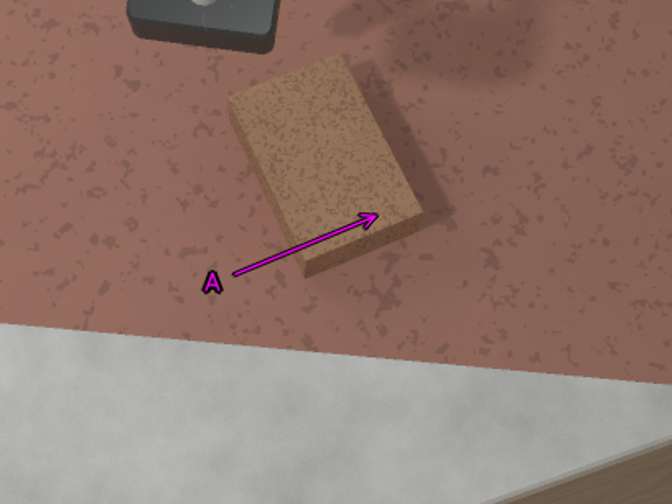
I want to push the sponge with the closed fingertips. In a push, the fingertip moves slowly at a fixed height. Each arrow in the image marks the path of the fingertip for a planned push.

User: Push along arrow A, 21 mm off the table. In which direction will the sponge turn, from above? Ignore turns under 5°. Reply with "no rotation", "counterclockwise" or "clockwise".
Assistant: counterclockwise
